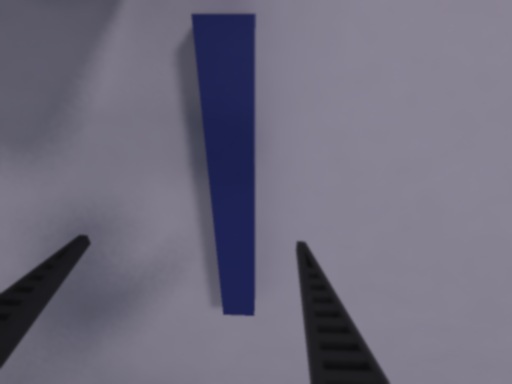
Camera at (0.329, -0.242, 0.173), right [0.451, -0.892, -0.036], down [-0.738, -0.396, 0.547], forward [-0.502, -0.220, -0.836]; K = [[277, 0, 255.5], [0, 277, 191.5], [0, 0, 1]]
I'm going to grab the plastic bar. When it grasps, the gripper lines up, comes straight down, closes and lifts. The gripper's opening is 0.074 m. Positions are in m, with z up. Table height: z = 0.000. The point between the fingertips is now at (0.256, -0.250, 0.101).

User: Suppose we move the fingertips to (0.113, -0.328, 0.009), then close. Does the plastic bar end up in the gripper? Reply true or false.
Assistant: true
